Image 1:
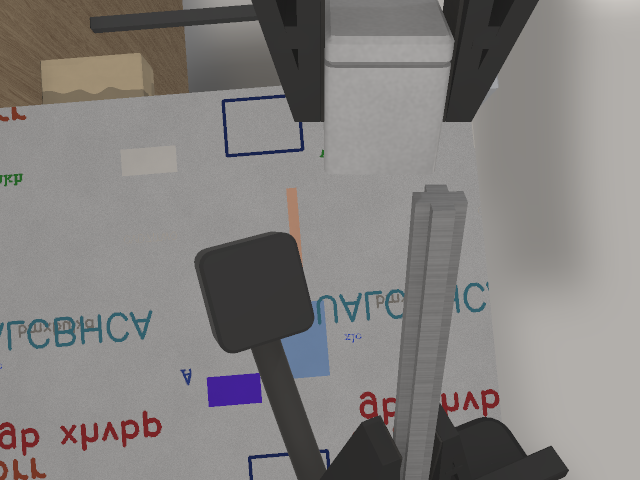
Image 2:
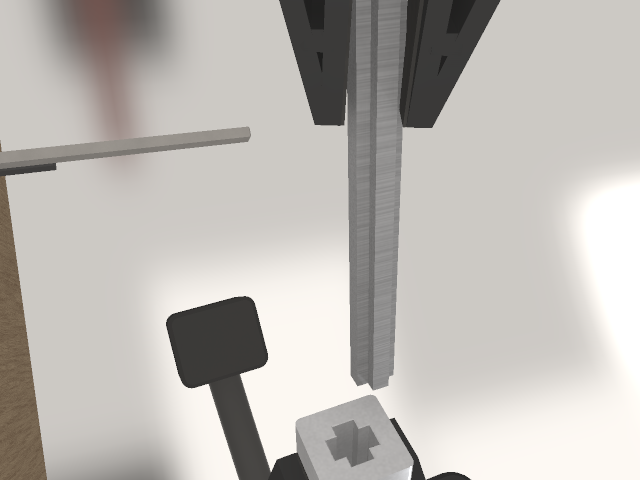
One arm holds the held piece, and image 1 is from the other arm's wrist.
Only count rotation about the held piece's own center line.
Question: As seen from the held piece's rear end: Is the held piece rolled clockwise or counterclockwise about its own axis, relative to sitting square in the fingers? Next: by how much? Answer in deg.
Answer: counterclockwise, 21°
